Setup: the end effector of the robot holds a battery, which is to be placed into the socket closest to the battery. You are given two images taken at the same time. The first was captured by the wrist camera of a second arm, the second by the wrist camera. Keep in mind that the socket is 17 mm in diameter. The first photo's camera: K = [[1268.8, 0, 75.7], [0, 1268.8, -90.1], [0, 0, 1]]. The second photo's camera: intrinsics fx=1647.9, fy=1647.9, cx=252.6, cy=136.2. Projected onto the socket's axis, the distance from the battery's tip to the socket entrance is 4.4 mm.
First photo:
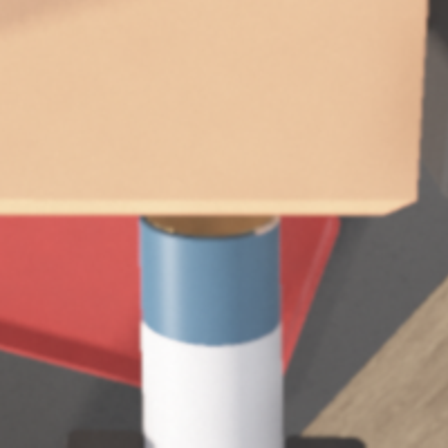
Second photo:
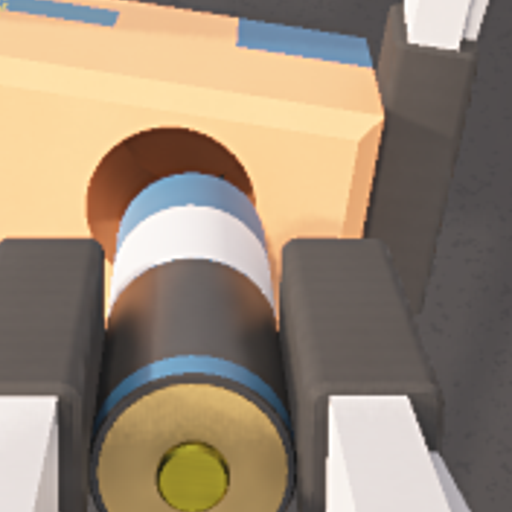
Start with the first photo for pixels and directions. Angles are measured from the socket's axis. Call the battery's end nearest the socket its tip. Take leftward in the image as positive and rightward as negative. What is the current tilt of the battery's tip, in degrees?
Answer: 3°
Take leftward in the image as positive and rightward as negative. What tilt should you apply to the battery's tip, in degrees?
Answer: -3°
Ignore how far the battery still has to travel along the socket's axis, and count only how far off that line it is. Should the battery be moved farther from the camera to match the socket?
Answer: No
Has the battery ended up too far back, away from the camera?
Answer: Yes
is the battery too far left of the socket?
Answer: no
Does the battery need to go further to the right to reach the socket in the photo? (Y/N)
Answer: N
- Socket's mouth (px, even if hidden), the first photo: x=187, y=176
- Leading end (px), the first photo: x=208, y=211
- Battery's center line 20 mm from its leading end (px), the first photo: x=212, y=398
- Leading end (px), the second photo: x=191, y=242
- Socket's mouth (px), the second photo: x=170, y=208
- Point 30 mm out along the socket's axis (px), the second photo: x=149, y=327
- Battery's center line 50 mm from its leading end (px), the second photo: x=192, y=472
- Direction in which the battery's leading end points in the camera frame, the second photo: [-0.04, -0.25, 0.97]
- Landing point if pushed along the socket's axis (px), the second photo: x=193, y=227
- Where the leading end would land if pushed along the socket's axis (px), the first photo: x=210, y=170
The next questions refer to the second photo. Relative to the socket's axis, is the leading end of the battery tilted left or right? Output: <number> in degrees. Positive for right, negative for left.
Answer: -2
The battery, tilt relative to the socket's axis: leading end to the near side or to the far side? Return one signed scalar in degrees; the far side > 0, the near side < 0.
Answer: 2
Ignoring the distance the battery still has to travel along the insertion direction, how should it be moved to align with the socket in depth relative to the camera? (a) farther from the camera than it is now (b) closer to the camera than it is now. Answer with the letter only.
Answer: b
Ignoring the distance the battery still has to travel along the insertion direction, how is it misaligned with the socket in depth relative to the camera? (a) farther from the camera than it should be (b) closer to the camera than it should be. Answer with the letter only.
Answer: a
